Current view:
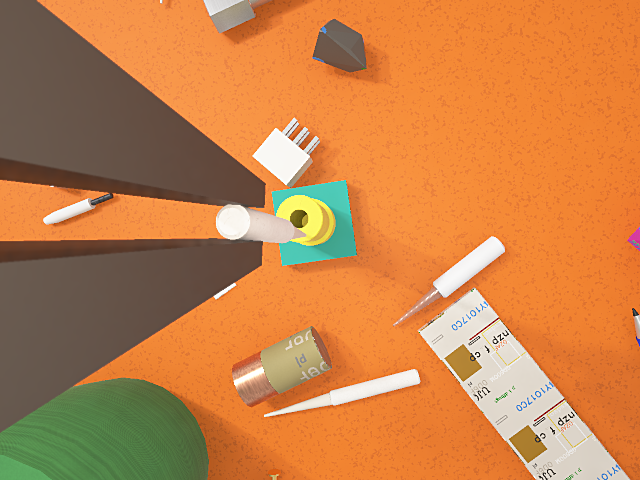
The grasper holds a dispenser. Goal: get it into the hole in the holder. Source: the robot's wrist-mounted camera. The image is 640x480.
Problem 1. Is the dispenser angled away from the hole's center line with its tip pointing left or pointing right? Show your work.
Tip at (305, 235)
50 mm back along its center line: (276, 229)
If it were straight, that would be at (286, 234)
The difference has a component of 10.1 px left
At about 3.07 px/mm, that's 10.1 / 3.07 = 3.3 mm
Its tail end leans asin(3.3 / 50) = 4° that way, so its tip points right
So: Right

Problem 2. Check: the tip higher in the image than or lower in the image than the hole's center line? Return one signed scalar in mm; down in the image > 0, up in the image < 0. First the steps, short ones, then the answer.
Tip at (305, 235), hole at (299, 218)
Gap along the axis ≈ 0.2 mm
Pushed straight in, it lands at (305, 235)
Its miss has a component of 16.4 px down in the image
Scale that way ≈ 2.33 px/mm
Offset = 16.4 / 2.33 = 7.0 mm
So: 7.0

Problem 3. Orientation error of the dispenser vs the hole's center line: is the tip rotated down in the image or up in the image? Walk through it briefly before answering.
Tip at (305, 235)
50 mm back along its center line: (276, 229)
If it were straight, that would be at (286, 234)
The difference has a component of 4.5 px up in the image
At about 3.1 px/mm, that's 4.5 / 3.1 = 1.5 mm
Its tail end leans asin(1.5 / 50) = 2° that way, so its tip points down in the image
So: Down

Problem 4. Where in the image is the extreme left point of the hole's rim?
(289, 218)

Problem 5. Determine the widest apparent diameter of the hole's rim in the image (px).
19 px

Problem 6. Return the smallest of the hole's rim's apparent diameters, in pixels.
19 px

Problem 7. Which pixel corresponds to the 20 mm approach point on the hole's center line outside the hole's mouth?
(292, 216)

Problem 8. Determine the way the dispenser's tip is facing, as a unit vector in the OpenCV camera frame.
[0.15, 0.02, 0.99]
